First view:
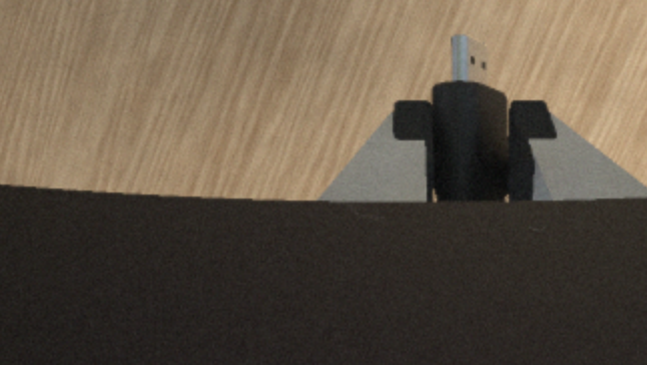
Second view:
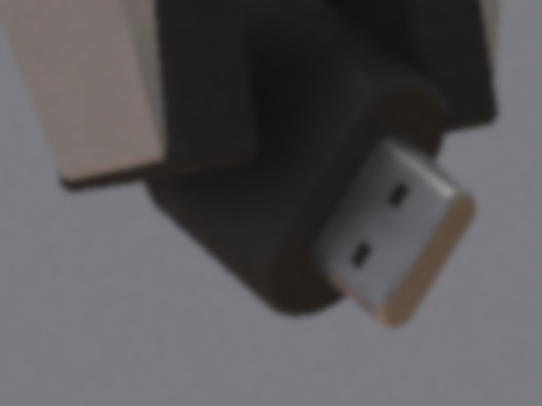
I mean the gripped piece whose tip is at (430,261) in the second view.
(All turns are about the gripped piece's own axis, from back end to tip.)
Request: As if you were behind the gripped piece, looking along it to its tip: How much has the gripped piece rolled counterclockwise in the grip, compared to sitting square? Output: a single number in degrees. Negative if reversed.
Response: 29
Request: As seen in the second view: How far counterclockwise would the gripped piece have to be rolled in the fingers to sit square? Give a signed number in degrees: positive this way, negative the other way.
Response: 29
